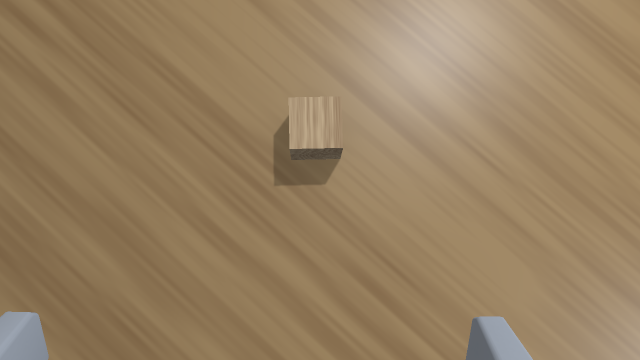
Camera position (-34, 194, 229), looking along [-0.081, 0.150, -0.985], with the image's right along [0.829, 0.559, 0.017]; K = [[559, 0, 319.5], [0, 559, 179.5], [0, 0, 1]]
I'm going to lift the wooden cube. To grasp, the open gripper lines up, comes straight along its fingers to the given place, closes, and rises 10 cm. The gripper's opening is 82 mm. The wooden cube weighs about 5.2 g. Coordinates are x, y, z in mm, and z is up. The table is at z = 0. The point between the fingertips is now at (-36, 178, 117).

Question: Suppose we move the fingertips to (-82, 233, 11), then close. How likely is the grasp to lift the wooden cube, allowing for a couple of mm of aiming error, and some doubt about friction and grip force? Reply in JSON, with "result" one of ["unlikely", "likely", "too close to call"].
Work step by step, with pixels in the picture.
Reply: Open fingertips: (163, 124) and (368, 128)
Their height above the table: 11 mm
Way in: clear.
The fingers overlap it by 14 mm from their tips.
Width at the pads: 20 mm
Once gripped, the pads press on it head-on.
Weight: about 5.2 g
Center of mass: (315, 129)
The pads can hold that.
Answer: {"result": "likely"}

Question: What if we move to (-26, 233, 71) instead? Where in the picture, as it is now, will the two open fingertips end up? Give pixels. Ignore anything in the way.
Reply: (268, 175) and (554, 179)

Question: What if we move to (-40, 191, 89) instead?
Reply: (114, 271) and (448, 275)

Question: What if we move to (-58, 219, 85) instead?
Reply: (132, 140) and (442, 145)

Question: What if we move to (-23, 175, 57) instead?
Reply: (165, 350) and (443, 353)

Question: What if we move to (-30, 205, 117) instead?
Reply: (153, 239) and (563, 244)

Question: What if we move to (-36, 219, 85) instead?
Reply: (200, 188) and (516, 192)
